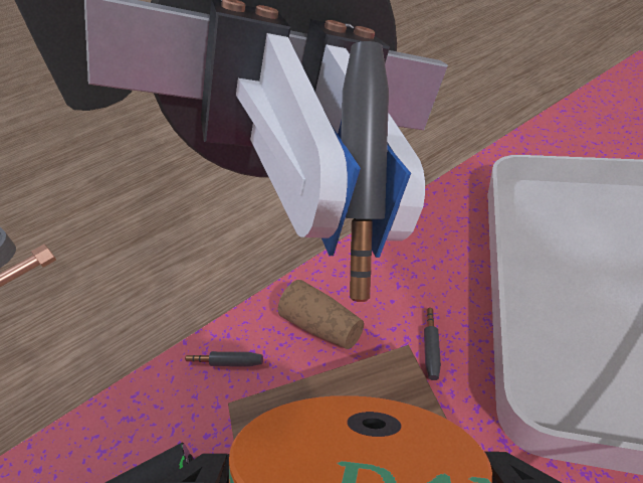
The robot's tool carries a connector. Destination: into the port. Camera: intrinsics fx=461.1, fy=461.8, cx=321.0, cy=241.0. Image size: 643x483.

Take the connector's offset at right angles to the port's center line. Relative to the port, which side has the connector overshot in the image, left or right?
Left
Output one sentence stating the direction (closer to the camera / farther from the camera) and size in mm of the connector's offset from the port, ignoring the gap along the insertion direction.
The connector is 6.4 mm farther from the camera.
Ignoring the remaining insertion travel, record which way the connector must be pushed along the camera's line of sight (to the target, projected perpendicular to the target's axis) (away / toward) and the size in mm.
Toward, 6.4 mm
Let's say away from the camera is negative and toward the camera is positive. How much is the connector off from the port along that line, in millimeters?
-6.4 mm
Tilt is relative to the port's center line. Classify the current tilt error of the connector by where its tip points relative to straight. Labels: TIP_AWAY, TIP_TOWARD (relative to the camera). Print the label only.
TIP_AWAY
